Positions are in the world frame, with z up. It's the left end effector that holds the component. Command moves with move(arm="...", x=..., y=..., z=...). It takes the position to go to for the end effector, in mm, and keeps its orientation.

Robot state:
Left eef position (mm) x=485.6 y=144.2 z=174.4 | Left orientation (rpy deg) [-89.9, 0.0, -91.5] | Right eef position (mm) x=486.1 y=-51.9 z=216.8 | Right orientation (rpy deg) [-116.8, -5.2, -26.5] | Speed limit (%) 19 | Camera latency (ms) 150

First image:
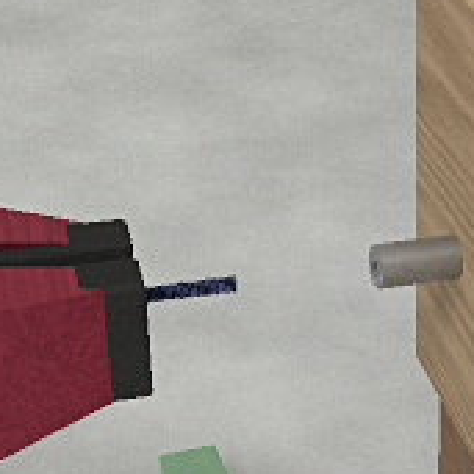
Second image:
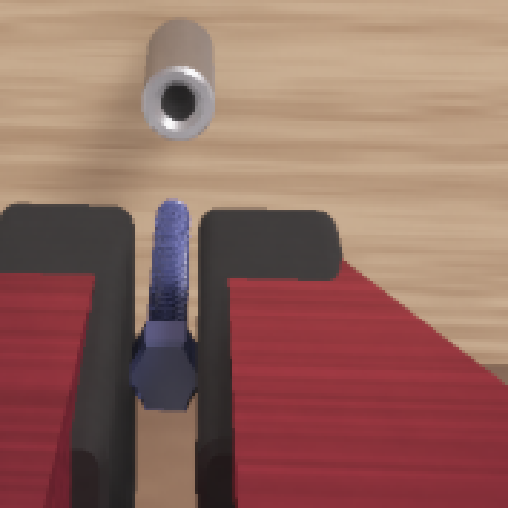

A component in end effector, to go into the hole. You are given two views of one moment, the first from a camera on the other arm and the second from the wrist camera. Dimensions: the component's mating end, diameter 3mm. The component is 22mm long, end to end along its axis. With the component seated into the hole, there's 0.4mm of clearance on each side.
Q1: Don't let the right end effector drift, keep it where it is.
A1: move(arm="right", x=486.1, y=-51.9, z=216.8)
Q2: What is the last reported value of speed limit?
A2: 19%
